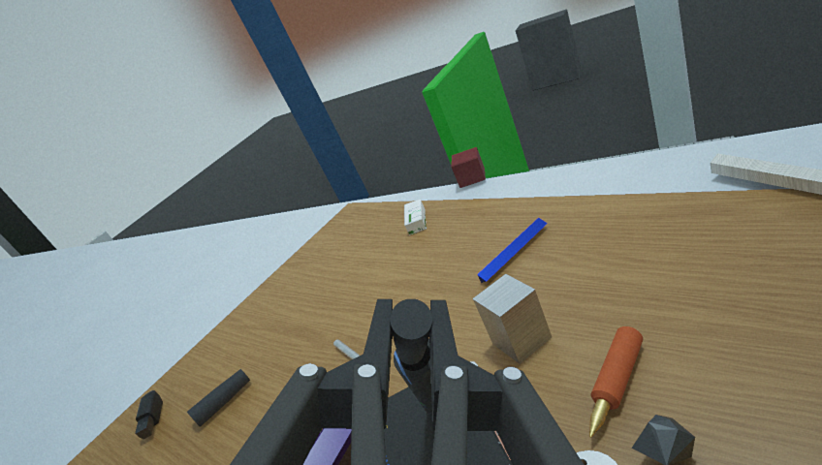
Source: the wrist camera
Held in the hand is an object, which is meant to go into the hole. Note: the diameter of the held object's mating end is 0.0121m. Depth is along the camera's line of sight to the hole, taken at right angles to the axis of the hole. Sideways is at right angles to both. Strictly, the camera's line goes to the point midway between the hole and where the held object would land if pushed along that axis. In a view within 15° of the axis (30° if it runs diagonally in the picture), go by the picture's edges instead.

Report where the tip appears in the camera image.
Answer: (410, 351)

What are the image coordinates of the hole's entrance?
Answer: (415, 355)

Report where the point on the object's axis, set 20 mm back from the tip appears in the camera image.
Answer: (411, 336)

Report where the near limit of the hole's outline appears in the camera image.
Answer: (422, 368)

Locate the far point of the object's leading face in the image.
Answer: (404, 339)

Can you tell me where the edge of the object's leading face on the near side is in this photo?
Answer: (417, 363)

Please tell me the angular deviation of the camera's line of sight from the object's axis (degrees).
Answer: 14

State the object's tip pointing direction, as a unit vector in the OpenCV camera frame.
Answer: [-0.01, 0.45, 0.89]

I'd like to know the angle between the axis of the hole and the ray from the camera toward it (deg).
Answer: 31

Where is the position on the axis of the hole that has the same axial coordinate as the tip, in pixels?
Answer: (412, 351)

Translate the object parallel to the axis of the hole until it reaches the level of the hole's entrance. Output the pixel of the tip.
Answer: (413, 355)

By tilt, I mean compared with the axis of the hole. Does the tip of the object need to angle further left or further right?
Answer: Further right

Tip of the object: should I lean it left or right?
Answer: Right.

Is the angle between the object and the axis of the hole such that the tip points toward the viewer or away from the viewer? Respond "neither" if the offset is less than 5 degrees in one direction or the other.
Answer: Away
